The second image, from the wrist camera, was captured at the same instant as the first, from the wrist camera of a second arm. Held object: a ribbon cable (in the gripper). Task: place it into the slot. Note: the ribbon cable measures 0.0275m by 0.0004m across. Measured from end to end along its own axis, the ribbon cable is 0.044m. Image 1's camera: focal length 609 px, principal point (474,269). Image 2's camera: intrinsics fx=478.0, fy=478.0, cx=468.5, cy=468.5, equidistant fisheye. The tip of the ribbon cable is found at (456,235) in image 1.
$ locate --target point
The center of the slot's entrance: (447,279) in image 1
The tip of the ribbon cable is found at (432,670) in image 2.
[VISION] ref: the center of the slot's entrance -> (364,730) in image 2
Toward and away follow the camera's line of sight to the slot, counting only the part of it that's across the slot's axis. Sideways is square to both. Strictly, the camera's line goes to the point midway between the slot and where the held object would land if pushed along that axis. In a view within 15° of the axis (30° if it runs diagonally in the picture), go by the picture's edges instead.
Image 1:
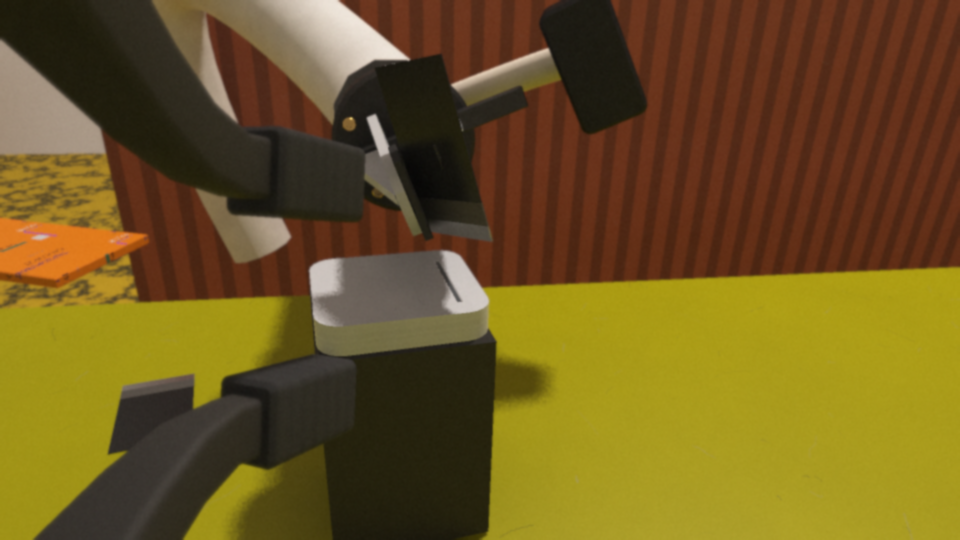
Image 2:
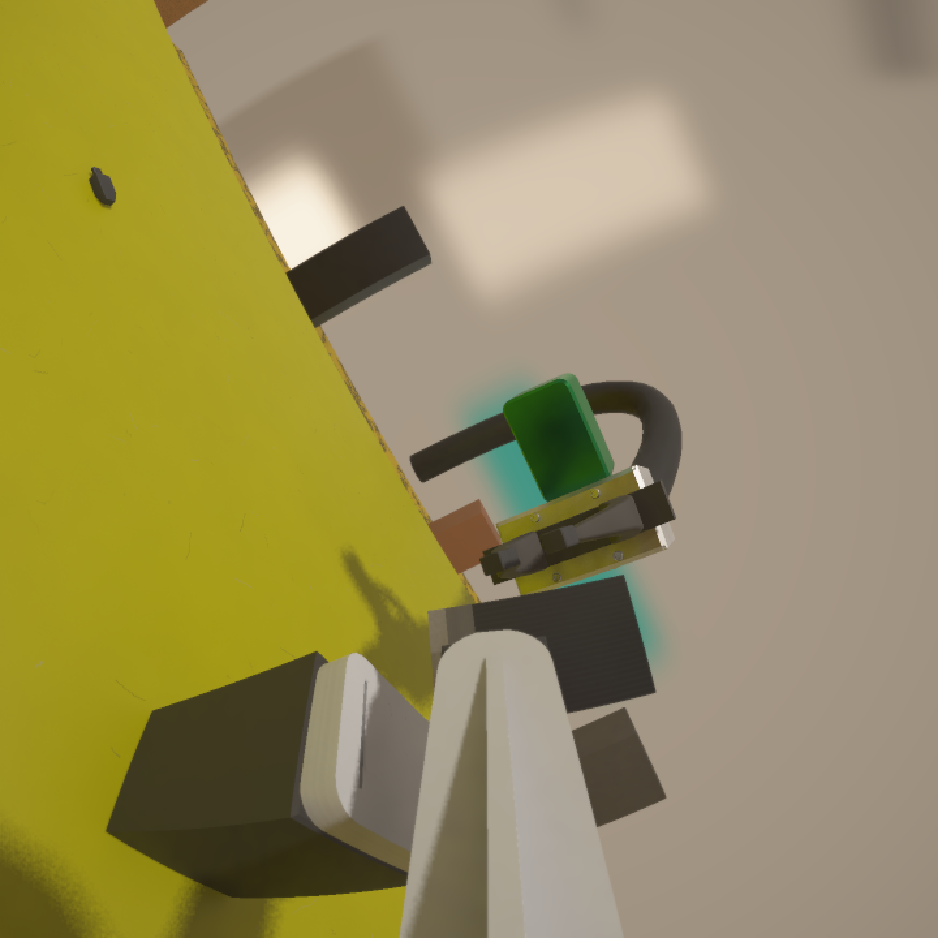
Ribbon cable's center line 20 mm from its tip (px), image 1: (435,161)
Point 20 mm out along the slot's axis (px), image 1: (447,212)
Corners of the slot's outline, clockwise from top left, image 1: (434,260), (438,260), (462,301), (457,301)
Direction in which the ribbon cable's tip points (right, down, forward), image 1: [0.26, 0.89, 0.38]
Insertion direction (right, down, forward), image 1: [-0.02, 0.91, 0.40]
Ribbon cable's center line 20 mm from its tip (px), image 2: (526,655)
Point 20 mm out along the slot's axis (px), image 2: (449,701)
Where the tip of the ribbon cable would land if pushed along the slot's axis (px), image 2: (365,695)
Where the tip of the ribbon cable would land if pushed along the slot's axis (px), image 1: (456,294)
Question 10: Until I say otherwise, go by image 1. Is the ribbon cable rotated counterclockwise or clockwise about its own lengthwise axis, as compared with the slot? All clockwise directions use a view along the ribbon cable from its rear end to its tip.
Counterclockwise
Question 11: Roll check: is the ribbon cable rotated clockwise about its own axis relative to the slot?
No
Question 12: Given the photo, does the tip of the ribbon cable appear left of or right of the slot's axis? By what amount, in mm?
2.5 mm right
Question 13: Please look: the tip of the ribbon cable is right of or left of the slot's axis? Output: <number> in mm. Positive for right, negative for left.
2.5
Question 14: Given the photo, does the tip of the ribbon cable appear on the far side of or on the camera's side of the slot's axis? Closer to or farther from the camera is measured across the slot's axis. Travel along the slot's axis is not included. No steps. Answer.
Camera's side
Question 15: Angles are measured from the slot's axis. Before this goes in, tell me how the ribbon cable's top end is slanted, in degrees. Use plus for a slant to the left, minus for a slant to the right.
+16°
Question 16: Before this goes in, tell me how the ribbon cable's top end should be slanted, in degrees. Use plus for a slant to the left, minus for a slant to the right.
-16°
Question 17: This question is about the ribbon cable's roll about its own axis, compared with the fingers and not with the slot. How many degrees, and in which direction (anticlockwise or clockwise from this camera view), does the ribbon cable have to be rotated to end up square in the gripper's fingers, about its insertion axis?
30°, clockwise
